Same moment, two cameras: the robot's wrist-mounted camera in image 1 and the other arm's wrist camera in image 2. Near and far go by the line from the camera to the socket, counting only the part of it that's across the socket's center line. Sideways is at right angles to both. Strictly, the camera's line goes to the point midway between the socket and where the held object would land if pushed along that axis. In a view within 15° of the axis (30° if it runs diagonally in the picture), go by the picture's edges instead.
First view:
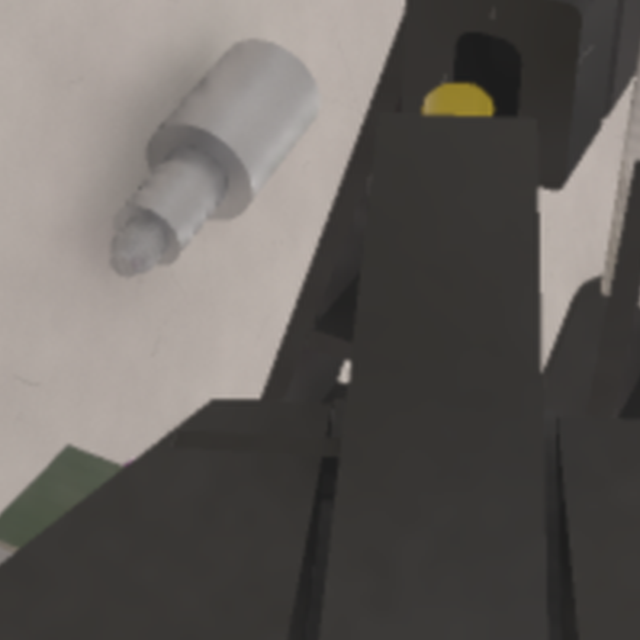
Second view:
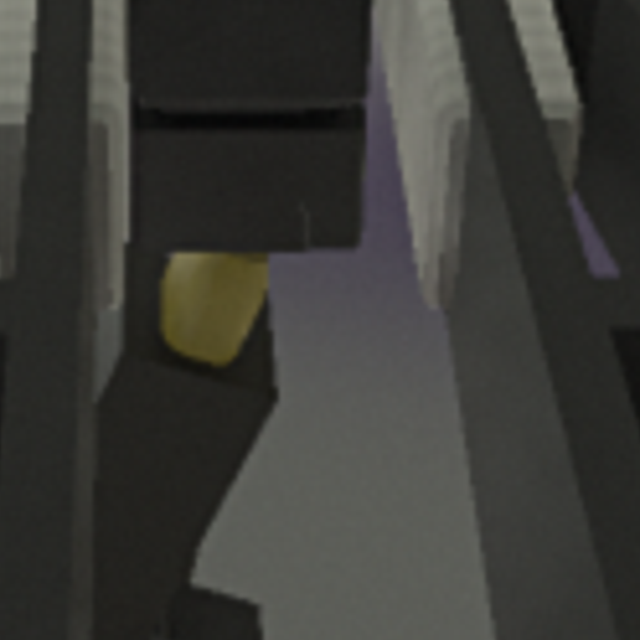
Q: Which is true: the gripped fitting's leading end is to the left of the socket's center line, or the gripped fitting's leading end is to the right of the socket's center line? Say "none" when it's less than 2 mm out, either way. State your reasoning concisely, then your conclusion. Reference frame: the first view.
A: Tip at [457, 116], socket at [486, 82]
Gap along the axis ≈ 4.6 mm
Pushed straight in, it lands at [484, 81]
Its miss has a component of 1.6 px left
Scale that way ≈ 14.97 px/mm
Offset = 1.6 / 14.97 = 0.1 mm
Final answer: none

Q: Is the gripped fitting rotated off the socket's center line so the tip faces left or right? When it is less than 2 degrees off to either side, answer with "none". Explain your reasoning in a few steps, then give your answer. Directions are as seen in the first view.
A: Tip at [457, 116]
30 mm back along its center line: [441, 466]
If it were straight, that would be at [226, 418]
The difference has a component of 197.2 px right
At about 19.66 px/mm, that's 197.2 / 19.66 = 10.0 mm
Its rear end leans asin(10.0 / 30) = 19° that way, so its tip points left
Final answer: left
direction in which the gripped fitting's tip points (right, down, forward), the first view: [0.08, -0.64, 0.76]
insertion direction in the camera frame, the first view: [0.44, -0.57, 0.69]
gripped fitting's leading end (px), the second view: [241, 230]
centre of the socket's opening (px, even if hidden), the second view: [240, 165]
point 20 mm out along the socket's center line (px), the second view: [236, 438]
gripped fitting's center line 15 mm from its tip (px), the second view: [144, 421]
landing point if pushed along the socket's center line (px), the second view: [242, 165]
